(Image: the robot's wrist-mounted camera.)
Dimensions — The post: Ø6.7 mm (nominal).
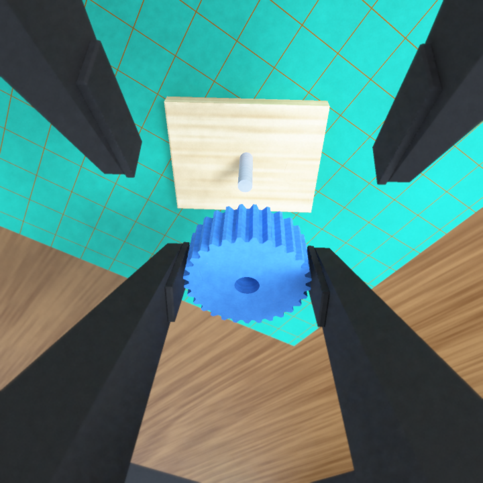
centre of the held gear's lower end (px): (248, 250)
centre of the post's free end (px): (245, 186)
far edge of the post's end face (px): (244, 192)
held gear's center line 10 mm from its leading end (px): (247, 270)
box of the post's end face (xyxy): [237, 179, 252, 192]
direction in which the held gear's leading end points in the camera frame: [0.03, -0.67, 0.75]
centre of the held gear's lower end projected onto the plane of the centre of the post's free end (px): (249, 188)
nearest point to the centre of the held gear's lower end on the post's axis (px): (241, 248)

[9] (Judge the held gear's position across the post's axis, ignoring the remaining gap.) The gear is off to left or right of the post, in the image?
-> Right

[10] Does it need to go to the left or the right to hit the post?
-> left

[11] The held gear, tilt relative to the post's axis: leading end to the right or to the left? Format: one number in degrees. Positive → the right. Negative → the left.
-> 0
